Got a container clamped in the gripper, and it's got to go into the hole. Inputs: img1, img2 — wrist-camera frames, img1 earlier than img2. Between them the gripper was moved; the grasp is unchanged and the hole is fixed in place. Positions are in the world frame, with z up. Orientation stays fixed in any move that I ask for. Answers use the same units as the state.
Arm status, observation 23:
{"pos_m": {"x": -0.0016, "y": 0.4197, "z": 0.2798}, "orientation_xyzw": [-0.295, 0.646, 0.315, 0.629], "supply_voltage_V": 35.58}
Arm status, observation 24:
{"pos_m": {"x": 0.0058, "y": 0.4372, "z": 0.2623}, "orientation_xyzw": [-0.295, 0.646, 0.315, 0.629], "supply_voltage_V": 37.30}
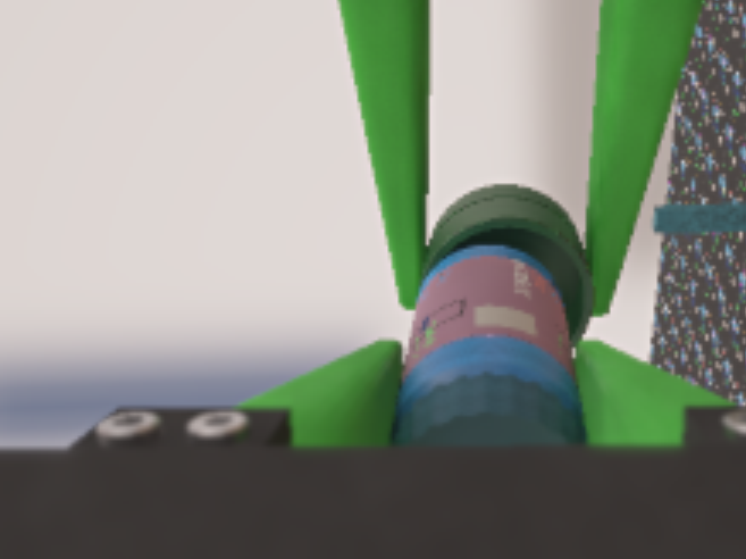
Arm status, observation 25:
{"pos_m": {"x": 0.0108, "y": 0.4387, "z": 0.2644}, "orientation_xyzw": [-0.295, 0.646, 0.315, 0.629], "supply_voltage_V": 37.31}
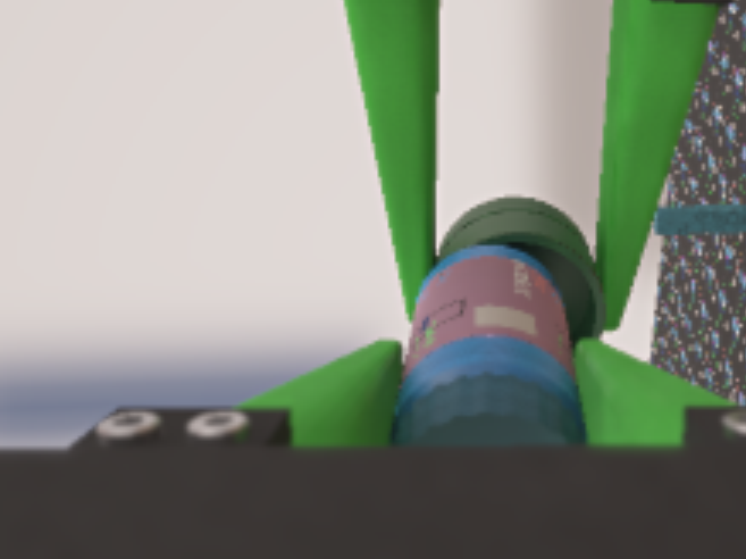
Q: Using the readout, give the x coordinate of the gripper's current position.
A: 0.0108 m
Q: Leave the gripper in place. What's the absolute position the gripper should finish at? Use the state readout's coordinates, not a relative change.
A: {"x": 0.0108, "y": 0.4387, "z": 0.2644}
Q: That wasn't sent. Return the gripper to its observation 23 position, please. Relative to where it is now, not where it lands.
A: {"x": -0.0124, "y": -0.0190, "z": 0.0154}
